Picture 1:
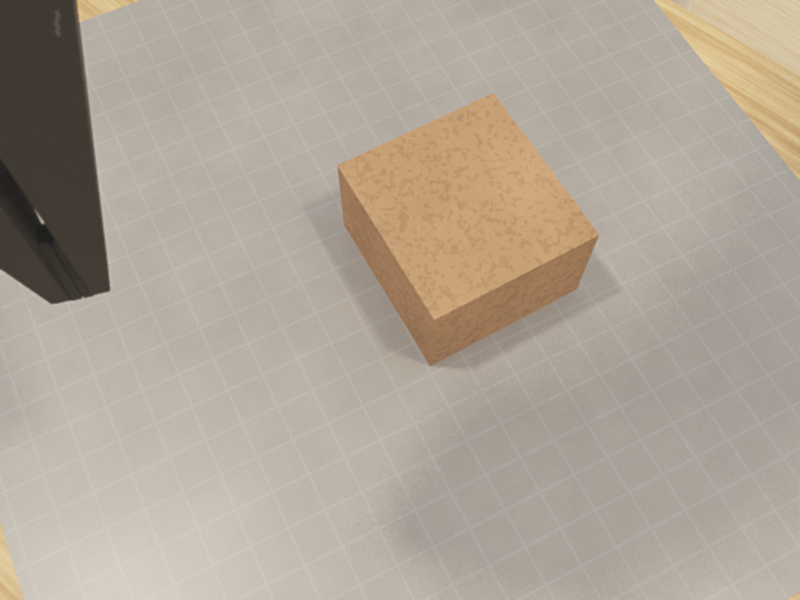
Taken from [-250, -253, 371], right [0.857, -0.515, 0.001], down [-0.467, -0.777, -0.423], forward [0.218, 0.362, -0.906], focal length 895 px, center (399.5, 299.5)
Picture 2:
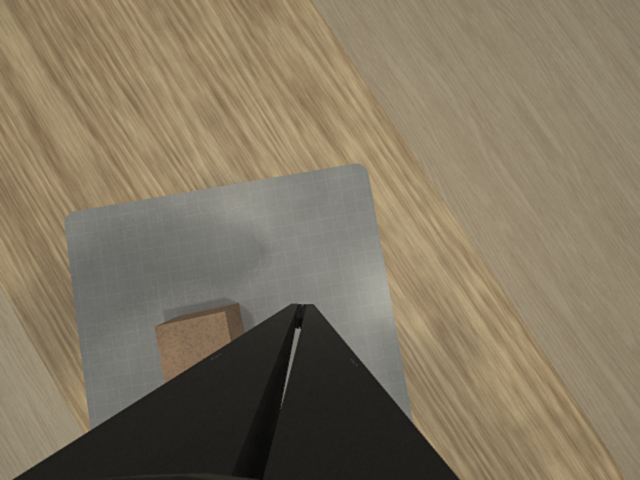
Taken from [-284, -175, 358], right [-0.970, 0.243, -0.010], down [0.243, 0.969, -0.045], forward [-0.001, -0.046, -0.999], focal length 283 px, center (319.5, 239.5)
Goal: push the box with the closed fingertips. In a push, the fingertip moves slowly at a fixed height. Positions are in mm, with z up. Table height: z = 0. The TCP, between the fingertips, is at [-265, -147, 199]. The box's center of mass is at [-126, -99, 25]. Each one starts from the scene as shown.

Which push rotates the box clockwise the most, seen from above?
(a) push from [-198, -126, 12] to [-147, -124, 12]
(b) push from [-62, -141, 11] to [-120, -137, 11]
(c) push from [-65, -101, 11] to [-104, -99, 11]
(b)
